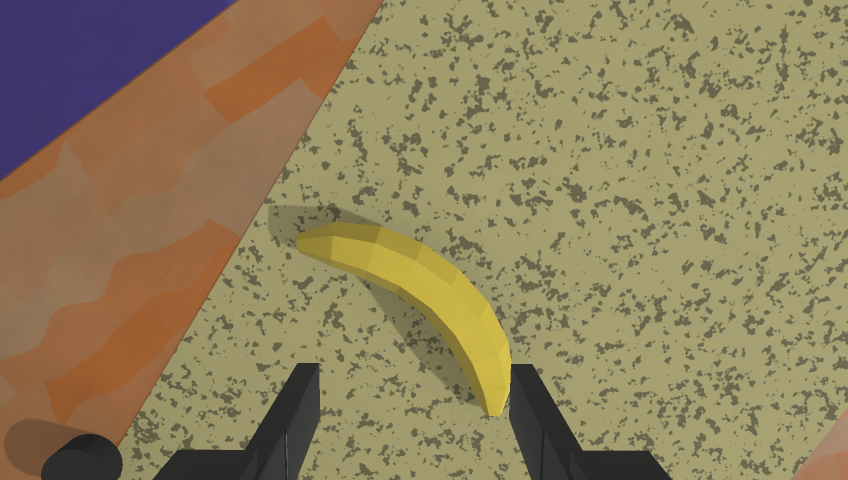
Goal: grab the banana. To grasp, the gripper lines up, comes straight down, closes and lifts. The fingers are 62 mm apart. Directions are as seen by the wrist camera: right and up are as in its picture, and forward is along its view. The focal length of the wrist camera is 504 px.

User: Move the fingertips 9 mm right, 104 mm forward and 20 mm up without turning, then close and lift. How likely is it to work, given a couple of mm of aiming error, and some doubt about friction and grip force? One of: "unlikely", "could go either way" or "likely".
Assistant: unlikely

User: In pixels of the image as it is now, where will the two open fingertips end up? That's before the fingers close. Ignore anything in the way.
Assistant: [377, 294] and [493, 295]
